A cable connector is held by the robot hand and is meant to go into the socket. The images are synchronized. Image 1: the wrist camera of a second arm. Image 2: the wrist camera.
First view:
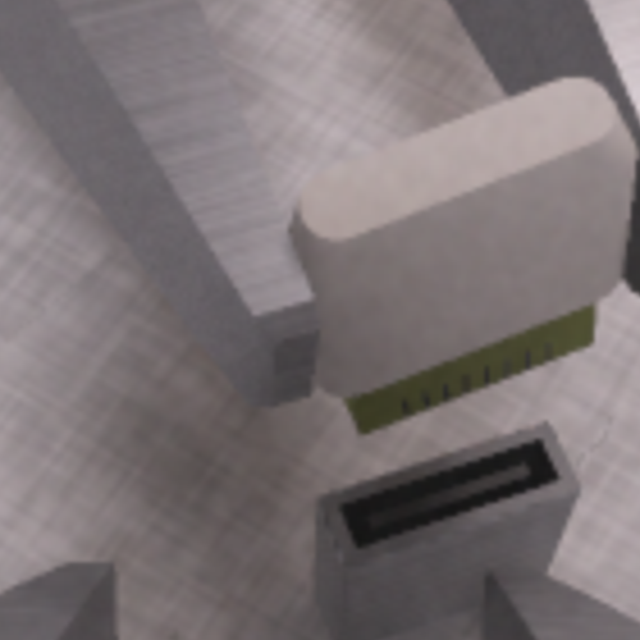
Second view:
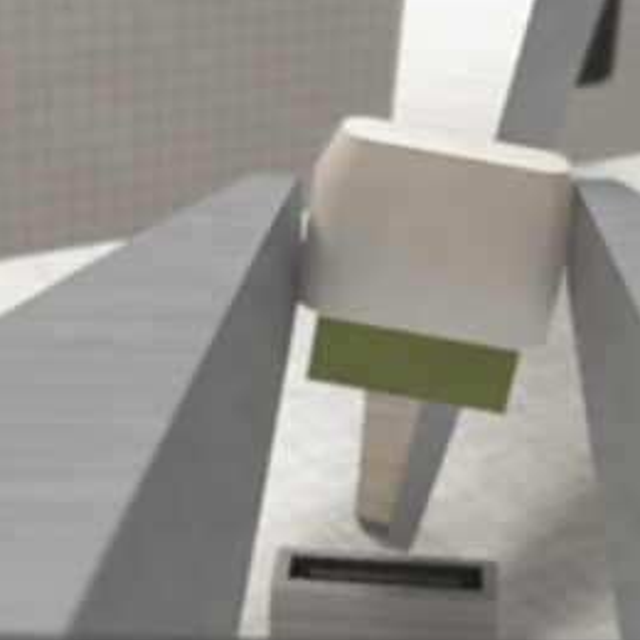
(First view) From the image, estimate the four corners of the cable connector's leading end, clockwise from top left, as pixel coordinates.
x=341, y=395, x=571, y=304, x=593, y=345, x=360, y=438
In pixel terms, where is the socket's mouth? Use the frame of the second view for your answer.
x=386, y=572
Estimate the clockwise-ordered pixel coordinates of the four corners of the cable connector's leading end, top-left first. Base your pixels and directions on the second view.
x=308, y=360, x=503, y=394, x=504, y=416, x=304, y=381
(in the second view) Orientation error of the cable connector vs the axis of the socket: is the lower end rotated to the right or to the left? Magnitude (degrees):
left, 7°
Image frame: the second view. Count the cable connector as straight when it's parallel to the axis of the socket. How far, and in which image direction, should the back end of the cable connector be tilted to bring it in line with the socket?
7° to the left
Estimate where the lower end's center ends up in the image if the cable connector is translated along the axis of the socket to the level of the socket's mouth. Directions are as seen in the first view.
x=441, y=491
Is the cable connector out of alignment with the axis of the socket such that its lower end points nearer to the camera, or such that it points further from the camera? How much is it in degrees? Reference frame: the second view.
further, 3°
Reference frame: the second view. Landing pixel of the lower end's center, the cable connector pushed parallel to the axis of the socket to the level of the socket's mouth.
x=393, y=575
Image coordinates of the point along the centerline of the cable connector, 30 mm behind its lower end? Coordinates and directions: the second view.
x=452, y=169
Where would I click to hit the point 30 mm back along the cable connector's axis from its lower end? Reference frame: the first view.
x=457, y=182
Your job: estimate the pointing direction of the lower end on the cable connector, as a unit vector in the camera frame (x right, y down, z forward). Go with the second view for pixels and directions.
[-0.19, 0.90, 0.40]
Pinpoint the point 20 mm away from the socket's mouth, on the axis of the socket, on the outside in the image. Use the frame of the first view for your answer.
x=468, y=409
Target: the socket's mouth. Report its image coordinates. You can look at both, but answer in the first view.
x=449, y=492
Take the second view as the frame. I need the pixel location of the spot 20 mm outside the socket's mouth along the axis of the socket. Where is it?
x=395, y=438
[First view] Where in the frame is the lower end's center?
x=466, y=370
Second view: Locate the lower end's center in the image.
x=405, y=388
